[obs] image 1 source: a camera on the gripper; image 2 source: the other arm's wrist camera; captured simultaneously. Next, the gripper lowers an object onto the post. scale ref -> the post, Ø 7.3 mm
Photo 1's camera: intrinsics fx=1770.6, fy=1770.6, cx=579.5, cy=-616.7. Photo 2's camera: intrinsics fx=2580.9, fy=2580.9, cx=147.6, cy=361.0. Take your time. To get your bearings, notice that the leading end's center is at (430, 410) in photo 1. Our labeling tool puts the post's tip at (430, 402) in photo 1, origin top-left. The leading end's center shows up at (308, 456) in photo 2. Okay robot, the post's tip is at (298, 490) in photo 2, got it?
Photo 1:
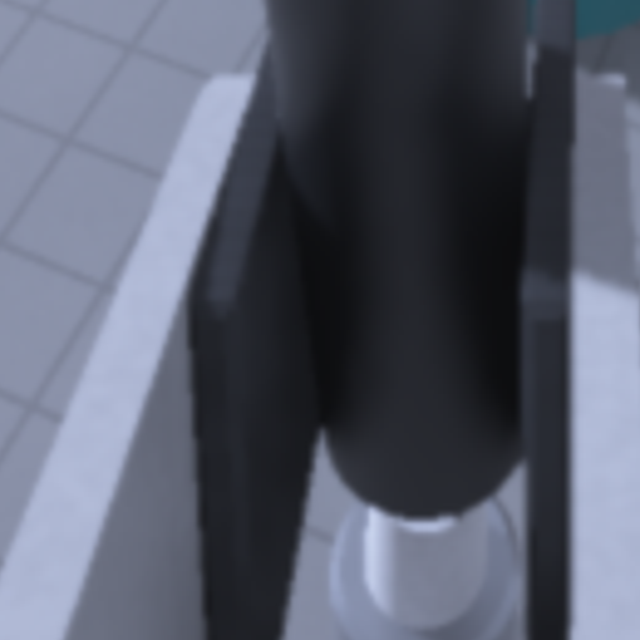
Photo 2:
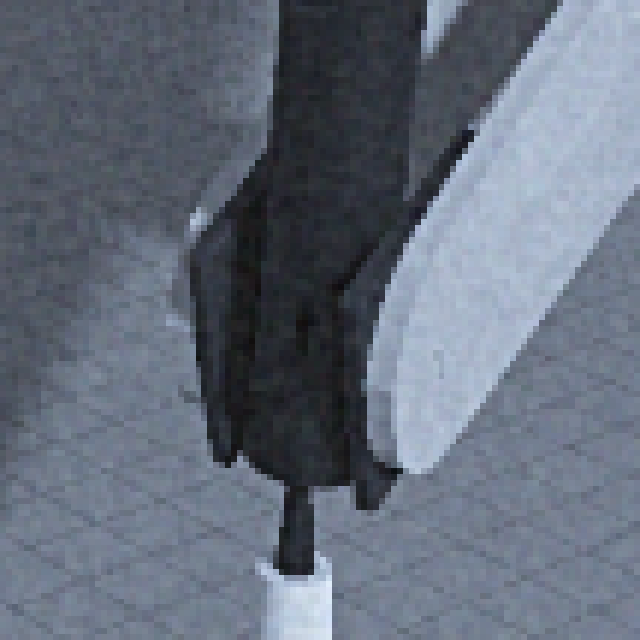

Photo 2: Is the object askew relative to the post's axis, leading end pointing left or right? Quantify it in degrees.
Left, 2°
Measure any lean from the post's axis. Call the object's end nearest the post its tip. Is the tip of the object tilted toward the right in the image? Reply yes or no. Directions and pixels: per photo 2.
no
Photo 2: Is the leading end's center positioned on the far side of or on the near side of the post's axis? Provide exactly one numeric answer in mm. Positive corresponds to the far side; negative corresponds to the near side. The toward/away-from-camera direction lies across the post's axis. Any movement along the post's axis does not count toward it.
1.5
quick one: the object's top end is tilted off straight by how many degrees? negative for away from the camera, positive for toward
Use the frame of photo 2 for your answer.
+3°
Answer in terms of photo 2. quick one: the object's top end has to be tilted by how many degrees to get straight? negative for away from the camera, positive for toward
-3°
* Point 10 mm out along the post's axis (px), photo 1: (433, 302)
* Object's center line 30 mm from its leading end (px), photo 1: (401, 39)
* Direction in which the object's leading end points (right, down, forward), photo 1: [0.00, 0.86, 0.52]
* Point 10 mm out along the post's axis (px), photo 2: (304, 382)
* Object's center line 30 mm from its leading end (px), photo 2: (340, 129)
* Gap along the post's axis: 2.4 mm
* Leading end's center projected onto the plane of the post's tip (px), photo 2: (307, 482)
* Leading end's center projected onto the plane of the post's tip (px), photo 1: (429, 433)
